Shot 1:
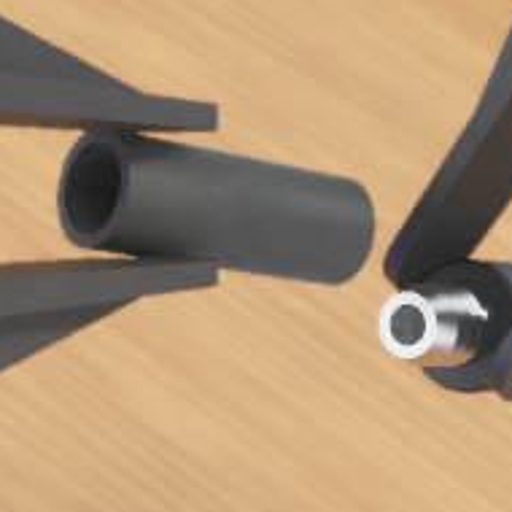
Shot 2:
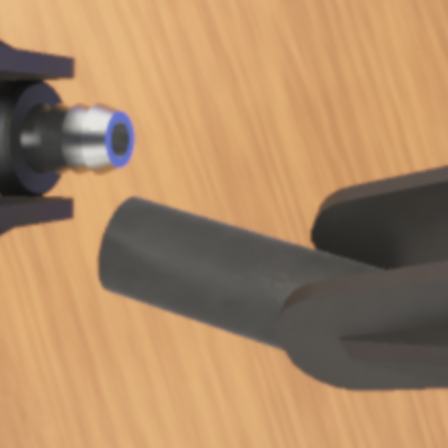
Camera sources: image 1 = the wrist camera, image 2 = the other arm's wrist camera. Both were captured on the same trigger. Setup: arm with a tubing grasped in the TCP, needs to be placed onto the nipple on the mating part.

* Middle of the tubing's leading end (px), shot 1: x=338, y=231
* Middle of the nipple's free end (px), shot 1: x=407, y=325
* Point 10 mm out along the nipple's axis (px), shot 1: x=362, y=324
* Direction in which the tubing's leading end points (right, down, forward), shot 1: [0.77, 0.15, 0.63]
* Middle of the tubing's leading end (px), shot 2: x=120, y=243
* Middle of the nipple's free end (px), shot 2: x=120, y=139
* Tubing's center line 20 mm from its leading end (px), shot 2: x=257, y=286
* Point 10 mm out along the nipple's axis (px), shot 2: x=184, y=140
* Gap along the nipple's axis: 1.7 mm
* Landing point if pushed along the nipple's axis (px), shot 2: x=109, y=242
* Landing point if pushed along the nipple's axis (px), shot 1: x=346, y=232
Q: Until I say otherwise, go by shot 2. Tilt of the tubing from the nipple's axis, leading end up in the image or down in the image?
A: Up
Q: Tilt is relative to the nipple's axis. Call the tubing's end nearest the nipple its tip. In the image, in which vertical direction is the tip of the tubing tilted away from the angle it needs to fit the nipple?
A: Up
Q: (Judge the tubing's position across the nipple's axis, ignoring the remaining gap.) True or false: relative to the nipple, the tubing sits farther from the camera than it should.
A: False
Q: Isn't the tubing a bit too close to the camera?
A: Yes
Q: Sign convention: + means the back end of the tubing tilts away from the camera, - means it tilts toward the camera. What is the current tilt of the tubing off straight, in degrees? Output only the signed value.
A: +6
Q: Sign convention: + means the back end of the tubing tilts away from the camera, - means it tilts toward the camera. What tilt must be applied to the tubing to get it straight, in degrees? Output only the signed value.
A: -6
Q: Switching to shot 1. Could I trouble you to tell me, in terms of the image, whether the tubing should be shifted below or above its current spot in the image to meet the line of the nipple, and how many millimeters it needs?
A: Below, 10.7 mm
